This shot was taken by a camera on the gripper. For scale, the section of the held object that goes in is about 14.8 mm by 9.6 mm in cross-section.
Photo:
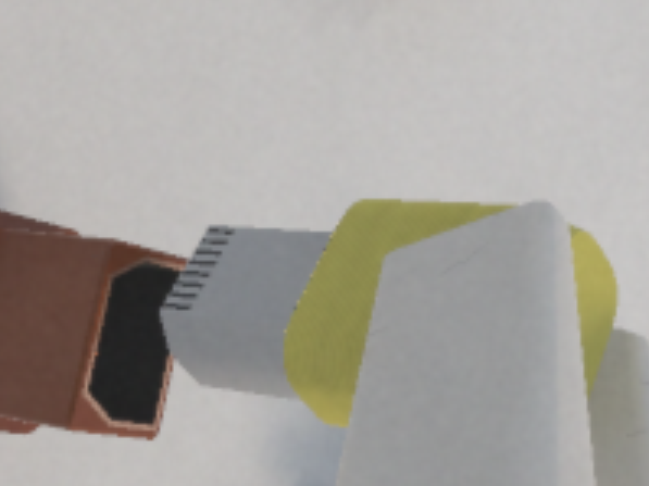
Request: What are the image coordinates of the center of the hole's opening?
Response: (136, 340)

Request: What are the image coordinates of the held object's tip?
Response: (208, 295)

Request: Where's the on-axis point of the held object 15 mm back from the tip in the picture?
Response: (323, 306)

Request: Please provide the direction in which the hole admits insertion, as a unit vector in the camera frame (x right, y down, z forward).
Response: [-0.84, 0.05, 0.53]

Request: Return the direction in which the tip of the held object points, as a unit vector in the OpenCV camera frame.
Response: [-0.82, 0.07, 0.56]

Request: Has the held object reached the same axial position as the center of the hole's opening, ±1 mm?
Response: no

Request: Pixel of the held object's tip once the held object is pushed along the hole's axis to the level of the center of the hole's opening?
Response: (166, 290)

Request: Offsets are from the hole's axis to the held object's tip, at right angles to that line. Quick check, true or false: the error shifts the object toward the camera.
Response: False

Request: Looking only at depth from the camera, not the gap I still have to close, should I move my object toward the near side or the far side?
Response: Toward the near side.

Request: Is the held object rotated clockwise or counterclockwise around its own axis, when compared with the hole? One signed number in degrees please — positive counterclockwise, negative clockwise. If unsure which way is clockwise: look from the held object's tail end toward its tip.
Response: -25

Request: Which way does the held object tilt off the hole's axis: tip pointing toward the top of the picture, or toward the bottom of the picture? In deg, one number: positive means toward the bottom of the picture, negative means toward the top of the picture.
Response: 1

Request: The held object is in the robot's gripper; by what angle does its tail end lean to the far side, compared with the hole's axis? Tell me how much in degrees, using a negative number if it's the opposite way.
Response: -2

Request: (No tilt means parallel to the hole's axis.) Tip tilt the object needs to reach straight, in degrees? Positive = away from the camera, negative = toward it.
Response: -2°

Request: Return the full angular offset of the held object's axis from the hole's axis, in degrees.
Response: 2 degrees
